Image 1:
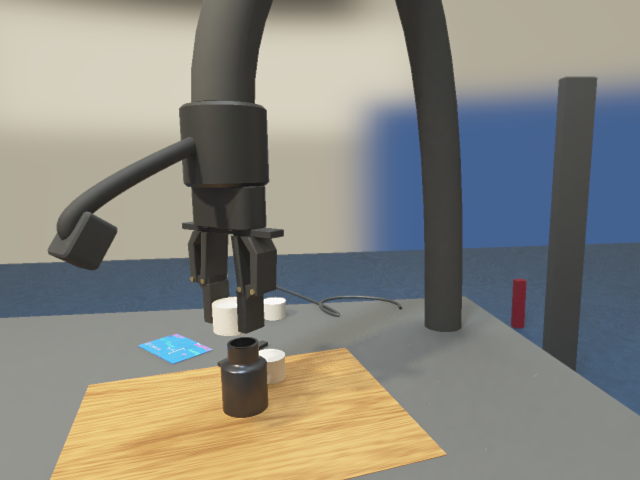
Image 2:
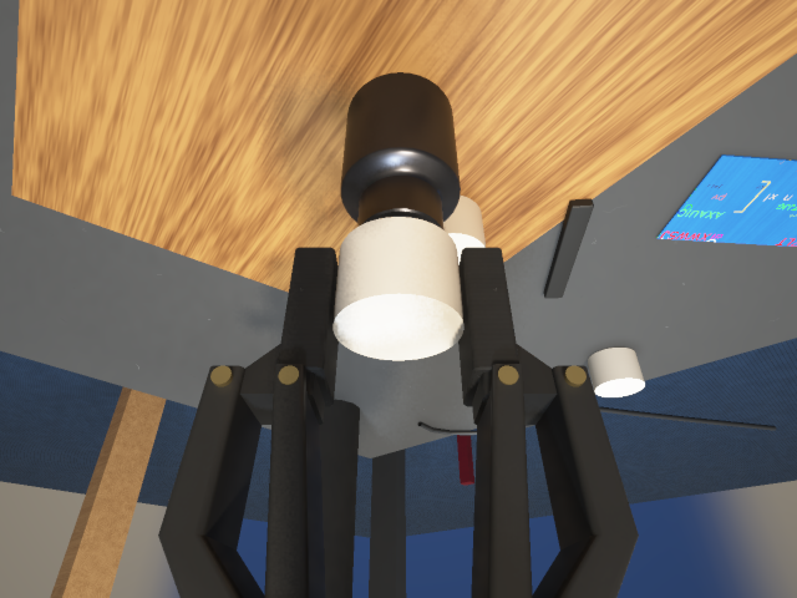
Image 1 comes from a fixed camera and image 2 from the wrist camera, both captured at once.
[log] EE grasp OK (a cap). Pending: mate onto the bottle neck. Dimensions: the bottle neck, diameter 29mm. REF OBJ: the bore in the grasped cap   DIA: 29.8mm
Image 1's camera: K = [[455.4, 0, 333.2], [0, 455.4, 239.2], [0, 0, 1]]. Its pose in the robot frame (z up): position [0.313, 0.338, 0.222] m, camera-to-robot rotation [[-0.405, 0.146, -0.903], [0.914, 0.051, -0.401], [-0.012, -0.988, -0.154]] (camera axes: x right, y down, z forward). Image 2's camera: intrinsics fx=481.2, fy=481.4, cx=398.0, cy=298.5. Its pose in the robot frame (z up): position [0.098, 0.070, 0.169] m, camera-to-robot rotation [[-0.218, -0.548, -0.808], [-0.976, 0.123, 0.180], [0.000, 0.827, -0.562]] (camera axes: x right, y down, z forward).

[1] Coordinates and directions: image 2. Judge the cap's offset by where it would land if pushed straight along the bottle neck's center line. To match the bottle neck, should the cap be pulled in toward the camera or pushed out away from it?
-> Pushed out
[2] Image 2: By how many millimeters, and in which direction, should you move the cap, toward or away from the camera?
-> 11 mm away from the camera
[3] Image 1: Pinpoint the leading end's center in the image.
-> (233, 329)
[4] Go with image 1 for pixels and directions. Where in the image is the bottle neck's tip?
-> (242, 342)
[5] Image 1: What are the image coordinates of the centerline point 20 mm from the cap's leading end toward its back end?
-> (232, 307)
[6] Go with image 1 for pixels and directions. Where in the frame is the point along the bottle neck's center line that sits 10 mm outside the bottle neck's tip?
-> (242, 331)
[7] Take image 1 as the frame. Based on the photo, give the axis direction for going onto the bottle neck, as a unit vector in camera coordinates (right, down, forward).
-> [0.01, 0.99, 0.15]
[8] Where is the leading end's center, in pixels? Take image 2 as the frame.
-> (398, 257)
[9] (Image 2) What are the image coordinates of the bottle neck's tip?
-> (400, 241)
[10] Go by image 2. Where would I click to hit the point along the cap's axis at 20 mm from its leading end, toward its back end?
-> (398, 314)
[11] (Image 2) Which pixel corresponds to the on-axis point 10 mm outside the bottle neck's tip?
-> (400, 264)
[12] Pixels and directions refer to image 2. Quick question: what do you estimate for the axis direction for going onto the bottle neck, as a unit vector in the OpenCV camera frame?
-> [0.00, -0.83, 0.56]
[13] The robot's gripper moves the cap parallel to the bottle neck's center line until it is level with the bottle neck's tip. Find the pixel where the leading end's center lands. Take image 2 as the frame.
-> (398, 217)
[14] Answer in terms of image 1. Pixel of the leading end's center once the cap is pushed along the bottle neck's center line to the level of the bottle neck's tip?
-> (234, 346)
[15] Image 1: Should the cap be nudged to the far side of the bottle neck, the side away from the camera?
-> Yes
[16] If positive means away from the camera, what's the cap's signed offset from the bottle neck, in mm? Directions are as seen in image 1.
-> -8 mm
